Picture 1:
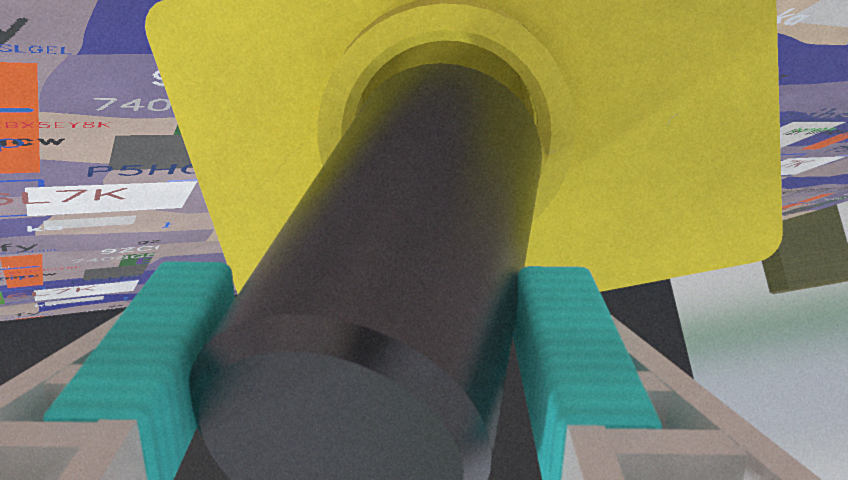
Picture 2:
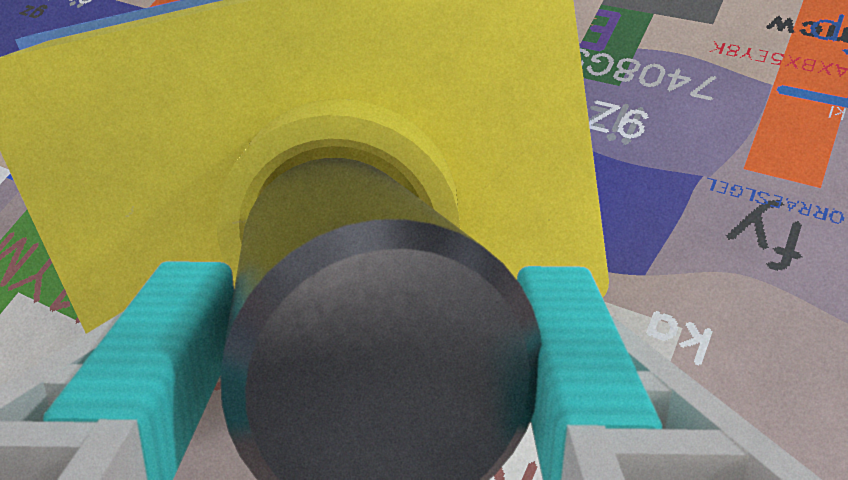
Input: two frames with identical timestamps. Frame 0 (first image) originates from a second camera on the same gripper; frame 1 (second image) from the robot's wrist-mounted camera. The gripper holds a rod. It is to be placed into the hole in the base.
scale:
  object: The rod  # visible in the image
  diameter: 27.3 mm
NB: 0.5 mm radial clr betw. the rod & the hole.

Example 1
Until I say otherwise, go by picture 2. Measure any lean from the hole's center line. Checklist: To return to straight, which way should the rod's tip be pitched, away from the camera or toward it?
The tip should be pitched 15.0° toward the camera.
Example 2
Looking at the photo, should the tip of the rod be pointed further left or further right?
It should be pointed further right.
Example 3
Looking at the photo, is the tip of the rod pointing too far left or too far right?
It's pointing too far left.
